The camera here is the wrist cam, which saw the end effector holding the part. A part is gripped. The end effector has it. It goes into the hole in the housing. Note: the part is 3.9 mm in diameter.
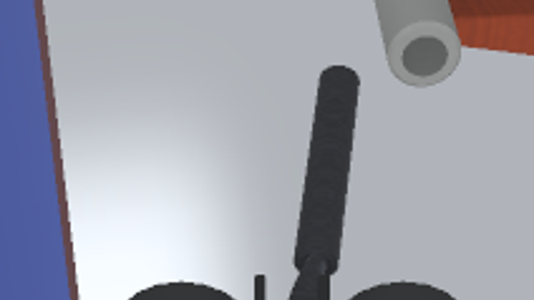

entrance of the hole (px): (424, 56)
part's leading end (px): (339, 78)
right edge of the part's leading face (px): (359, 76)
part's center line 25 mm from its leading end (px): (314, 275)
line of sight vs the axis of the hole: 31.7 degrees
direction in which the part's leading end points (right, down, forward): [0.11, -0.78, 0.61]
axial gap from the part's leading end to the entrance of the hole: 3.2 mm
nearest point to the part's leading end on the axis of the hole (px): (429, 73)
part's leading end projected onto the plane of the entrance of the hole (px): (336, 61)

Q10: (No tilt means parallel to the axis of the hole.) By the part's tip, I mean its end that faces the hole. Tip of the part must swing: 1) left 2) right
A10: 1

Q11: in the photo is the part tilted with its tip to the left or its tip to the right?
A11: right

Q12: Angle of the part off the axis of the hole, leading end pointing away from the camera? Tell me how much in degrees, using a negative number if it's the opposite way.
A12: -7.8

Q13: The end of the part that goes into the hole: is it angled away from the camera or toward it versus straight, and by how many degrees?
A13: Toward the camera, 7.8°
